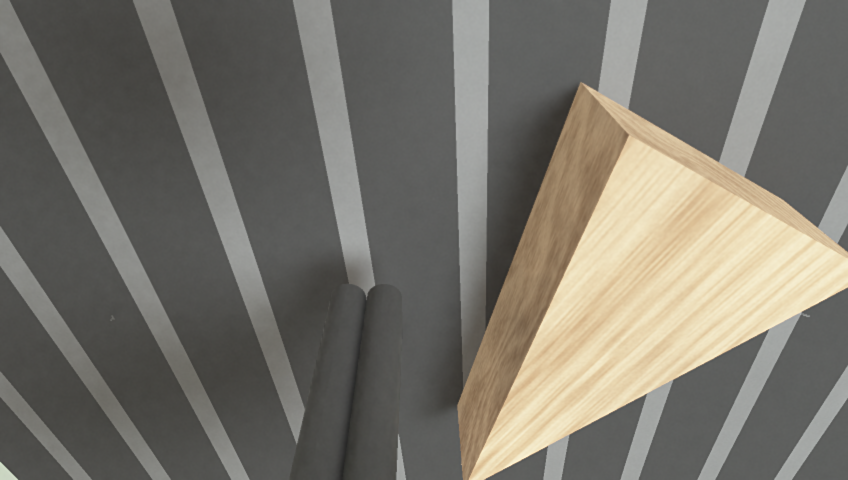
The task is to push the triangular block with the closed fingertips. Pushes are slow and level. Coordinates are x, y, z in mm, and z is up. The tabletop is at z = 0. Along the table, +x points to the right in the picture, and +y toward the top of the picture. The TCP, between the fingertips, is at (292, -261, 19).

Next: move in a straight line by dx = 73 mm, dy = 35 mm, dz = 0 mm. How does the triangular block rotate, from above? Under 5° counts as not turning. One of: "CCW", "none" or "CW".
CW

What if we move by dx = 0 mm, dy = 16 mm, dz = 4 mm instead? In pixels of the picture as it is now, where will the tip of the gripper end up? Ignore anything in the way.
(361, 267)
